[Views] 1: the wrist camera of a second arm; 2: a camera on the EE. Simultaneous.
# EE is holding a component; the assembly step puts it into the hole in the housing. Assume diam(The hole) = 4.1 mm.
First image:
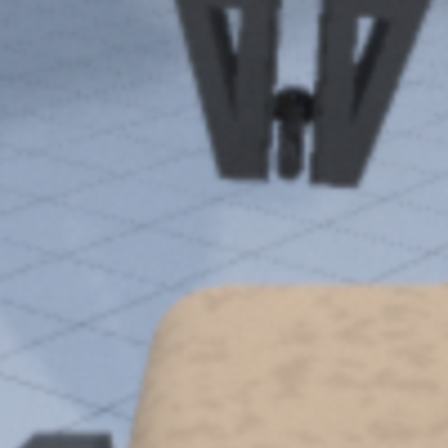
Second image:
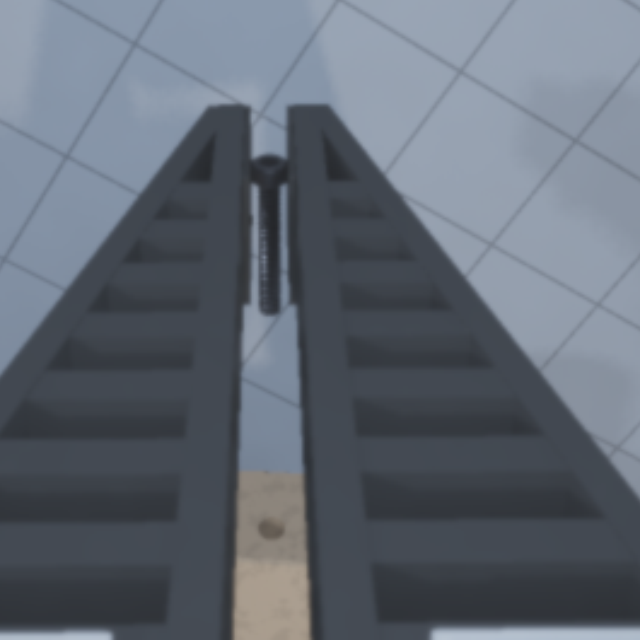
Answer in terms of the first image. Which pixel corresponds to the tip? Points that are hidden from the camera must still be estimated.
[289, 168]
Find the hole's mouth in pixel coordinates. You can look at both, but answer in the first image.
[277, 348]
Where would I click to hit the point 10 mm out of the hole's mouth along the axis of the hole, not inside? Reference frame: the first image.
[280, 300]
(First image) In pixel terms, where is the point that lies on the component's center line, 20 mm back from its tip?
[293, 109]
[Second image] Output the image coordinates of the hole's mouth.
[271, 528]
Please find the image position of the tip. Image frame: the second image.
[270, 310]
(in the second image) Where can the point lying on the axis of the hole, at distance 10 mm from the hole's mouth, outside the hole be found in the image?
[271, 479]
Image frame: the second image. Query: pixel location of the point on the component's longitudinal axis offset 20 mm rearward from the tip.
[269, 179]
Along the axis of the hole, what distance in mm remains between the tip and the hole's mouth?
42 mm
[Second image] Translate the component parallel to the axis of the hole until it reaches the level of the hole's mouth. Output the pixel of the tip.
[271, 535]
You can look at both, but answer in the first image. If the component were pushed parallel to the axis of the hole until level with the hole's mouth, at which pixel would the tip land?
[277, 335]
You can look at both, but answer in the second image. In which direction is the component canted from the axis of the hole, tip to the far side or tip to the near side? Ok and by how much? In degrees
0°
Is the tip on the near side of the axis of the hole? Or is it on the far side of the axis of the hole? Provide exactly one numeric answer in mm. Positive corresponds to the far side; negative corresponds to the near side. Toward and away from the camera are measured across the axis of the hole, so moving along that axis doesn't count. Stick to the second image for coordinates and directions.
-1
